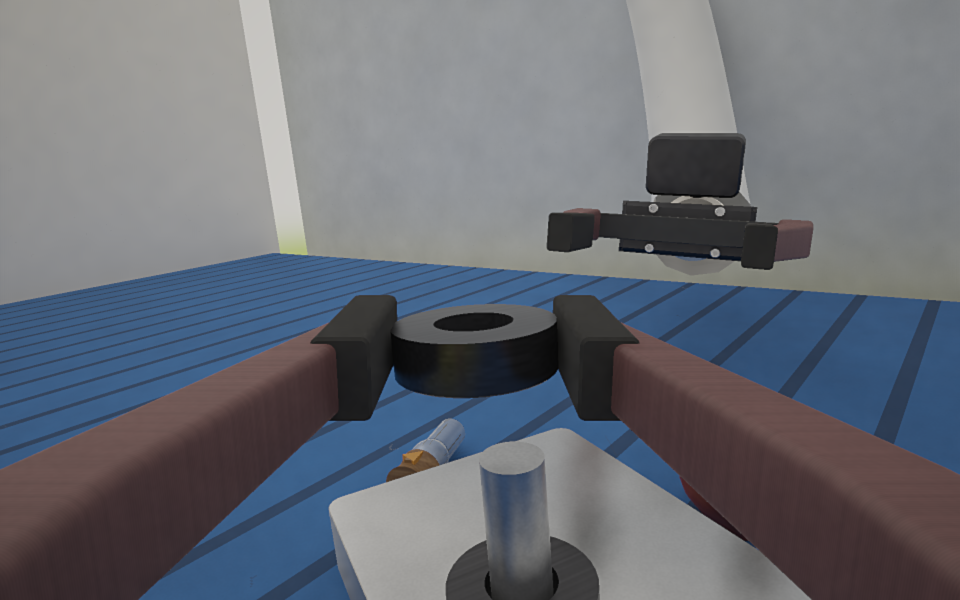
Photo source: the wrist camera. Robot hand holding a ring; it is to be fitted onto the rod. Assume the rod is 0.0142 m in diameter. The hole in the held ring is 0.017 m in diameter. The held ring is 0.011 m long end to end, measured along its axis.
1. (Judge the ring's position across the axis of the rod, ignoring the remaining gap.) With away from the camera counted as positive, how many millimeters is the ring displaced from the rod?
3 mm
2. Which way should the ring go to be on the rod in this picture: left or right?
right
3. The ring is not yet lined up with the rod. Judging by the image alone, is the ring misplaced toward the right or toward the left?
Toward the left
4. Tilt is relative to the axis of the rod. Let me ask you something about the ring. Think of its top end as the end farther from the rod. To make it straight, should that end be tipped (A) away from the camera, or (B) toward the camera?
B
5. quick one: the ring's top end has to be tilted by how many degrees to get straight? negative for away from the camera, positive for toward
+2°
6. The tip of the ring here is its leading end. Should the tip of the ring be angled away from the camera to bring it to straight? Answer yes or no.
yes
